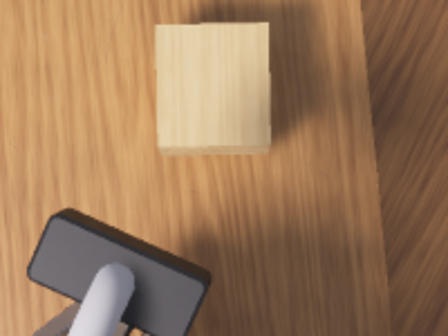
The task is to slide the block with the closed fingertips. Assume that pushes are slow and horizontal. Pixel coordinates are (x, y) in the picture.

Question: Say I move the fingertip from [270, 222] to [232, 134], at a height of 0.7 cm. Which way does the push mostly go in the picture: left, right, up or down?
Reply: up

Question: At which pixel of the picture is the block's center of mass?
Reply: [213, 91]

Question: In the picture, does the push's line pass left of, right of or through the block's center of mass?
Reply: Through it

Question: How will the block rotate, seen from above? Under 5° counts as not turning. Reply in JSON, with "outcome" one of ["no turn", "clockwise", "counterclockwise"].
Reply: {"outcome": "no turn"}
